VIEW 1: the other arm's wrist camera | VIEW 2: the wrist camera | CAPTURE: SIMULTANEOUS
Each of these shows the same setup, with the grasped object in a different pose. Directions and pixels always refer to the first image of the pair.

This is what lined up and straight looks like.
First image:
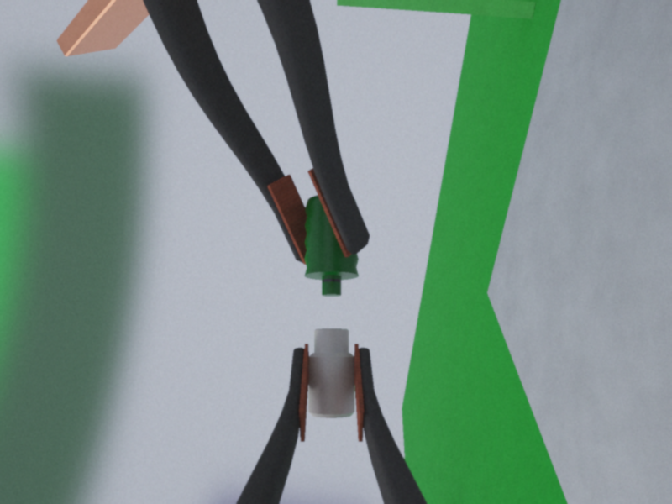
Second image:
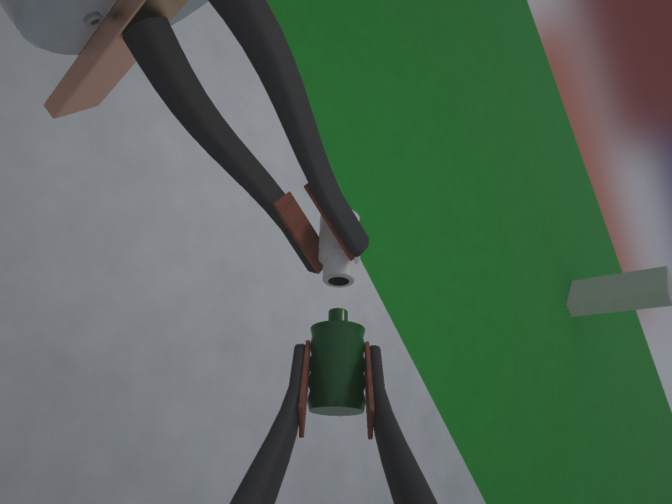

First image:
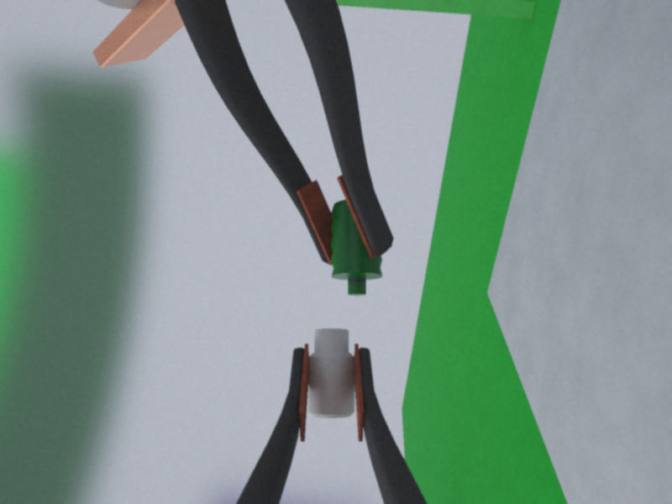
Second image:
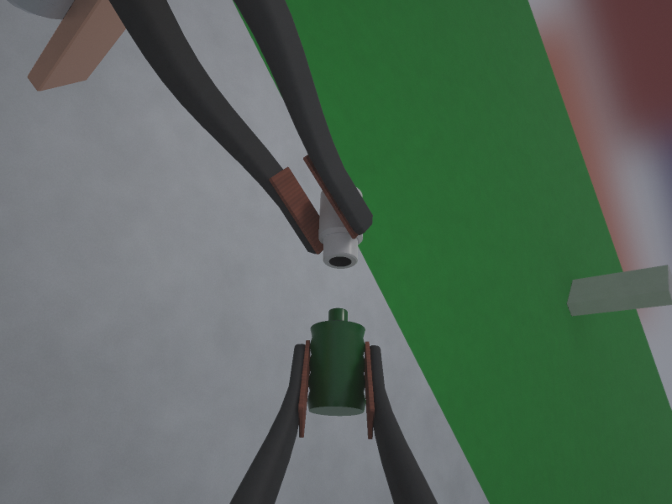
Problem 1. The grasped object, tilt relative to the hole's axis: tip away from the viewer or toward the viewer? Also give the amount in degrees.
0°
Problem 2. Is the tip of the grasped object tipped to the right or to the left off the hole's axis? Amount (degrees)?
0°
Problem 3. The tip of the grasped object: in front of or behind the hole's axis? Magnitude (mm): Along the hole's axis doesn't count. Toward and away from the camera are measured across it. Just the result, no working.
8.2 mm behind

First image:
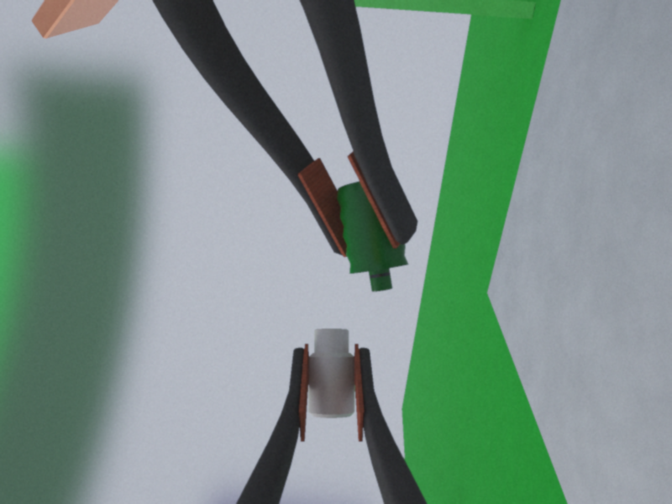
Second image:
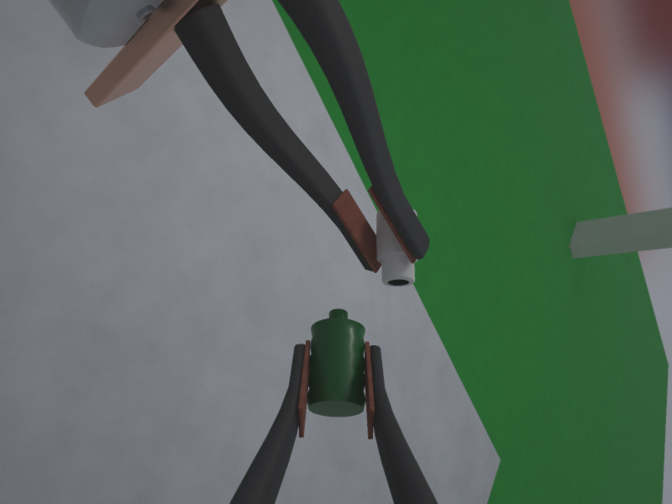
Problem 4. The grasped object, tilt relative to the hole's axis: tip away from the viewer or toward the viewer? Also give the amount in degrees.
11° away
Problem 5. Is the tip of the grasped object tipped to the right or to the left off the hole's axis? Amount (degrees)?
9° right
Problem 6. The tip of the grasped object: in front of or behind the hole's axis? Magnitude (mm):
11.5 mm in front
